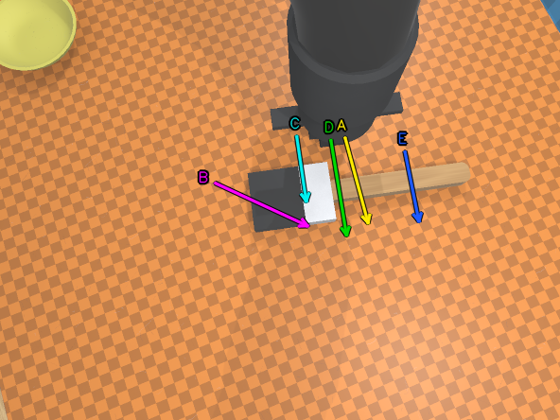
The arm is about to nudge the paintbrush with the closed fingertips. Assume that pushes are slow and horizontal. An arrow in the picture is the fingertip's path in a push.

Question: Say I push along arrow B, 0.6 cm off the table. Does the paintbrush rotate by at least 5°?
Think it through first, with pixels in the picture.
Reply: The push goes from (215, 183) to (307, 225).
In the picture, it goes mostly right.
The center of mass is at (334, 191).
The push's line passes below the center of mass.
Pushing right, below the center of mass, turns it counterclockwise.
Answer: Yes
